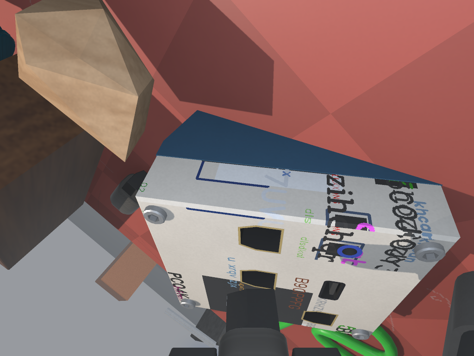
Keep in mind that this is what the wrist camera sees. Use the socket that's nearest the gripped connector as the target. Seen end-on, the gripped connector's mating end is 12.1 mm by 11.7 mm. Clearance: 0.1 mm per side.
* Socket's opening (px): [260, 239]
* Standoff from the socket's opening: 19.8 mm
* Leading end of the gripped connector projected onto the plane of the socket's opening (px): [260, 239]
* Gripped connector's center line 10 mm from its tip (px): [251, 341]
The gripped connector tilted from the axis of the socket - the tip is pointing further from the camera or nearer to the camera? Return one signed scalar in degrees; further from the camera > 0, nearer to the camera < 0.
19
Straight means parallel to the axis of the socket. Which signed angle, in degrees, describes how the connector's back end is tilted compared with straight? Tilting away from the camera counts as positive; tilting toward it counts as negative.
-19°
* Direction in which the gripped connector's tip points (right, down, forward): [0.00, -0.47, 0.88]
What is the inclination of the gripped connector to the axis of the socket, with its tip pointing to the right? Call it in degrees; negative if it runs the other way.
-9
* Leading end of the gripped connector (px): [250, 304]
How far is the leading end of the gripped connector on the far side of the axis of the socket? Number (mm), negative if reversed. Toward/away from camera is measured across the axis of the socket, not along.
0.0
